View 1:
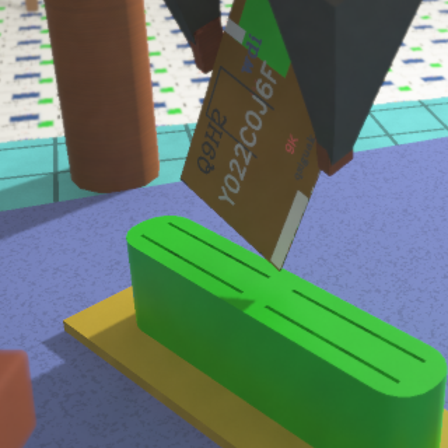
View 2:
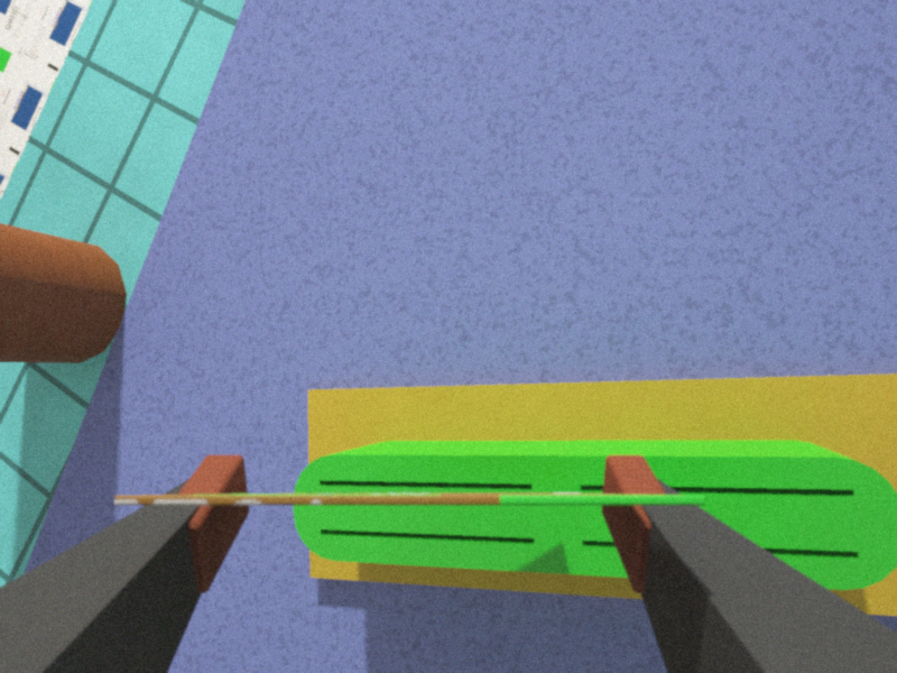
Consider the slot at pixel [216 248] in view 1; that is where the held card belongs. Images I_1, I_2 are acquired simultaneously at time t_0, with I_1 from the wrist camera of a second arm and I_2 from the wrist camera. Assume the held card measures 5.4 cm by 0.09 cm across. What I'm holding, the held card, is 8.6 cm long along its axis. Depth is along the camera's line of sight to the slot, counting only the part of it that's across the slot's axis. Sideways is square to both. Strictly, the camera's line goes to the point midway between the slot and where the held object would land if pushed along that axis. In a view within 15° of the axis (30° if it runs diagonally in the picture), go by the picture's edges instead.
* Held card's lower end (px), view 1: (228, 223)
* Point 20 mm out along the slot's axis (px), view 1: (213, 199)
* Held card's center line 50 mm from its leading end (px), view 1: (271, 100)
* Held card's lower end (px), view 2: (432, 494)
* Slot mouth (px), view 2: (420, 484)
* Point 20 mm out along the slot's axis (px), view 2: (389, 499)
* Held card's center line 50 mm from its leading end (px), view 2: (424, 496)
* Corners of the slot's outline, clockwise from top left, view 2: (323, 480), (527, 483), (528, 489), (323, 485)
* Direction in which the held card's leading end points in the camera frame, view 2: [0.00, 0.23, 0.97]
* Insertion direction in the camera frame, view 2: [0.29, 0.06, 0.96]
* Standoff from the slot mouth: 13 mm
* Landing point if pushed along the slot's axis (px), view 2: (449, 485)
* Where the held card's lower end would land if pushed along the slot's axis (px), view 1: (230, 256)

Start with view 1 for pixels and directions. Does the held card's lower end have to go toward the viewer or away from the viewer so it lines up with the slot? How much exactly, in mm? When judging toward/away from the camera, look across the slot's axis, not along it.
Away, 6 mm

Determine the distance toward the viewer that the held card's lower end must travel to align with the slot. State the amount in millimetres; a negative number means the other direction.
-6

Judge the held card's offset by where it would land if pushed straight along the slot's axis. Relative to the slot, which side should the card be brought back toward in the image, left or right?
Left

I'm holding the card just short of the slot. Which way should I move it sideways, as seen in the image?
Left.

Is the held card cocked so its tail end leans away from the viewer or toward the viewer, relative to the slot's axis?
Toward

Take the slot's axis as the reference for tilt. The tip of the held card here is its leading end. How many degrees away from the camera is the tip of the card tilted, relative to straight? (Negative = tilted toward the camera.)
7°

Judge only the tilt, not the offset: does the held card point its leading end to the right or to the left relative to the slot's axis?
Left

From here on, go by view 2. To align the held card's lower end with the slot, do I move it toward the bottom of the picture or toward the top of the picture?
Up

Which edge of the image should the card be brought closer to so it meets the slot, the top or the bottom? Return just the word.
top
